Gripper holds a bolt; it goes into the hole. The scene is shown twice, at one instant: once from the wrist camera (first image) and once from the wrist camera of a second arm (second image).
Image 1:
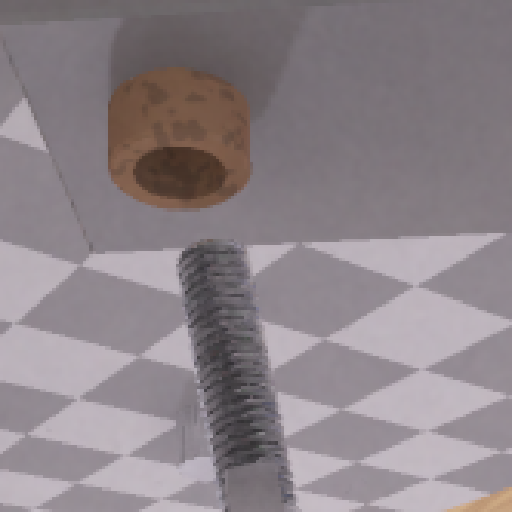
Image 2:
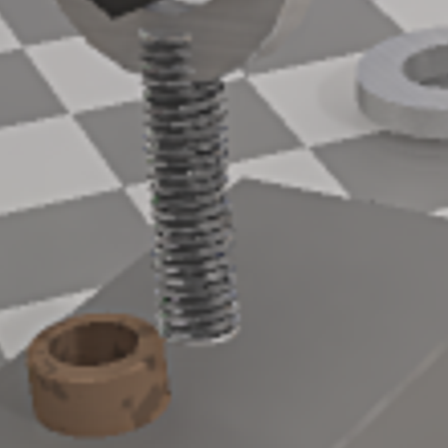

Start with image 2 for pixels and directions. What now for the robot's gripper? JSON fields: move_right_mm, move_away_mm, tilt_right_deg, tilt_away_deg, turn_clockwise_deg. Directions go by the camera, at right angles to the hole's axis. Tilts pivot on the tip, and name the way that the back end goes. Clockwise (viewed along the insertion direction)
{"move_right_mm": -10.3, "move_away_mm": 5.5, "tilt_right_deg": -3, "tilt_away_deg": -9, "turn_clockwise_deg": 0}
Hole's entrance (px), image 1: (180, 174)
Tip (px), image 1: (212, 258)
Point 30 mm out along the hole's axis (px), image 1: (183, 467)
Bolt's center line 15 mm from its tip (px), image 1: (235, 384)
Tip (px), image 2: (198, 333)
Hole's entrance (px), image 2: (94, 344)
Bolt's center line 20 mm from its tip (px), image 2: (185, 132)
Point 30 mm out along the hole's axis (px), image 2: (54, 61)
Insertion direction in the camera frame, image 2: [0.05, 0.81, 0.58]
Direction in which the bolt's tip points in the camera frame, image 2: [0.03, 0.89, 0.45]
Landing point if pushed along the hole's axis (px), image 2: (201, 358)
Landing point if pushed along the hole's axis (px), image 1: (211, 235)
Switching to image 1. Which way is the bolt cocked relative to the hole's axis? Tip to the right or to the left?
Left
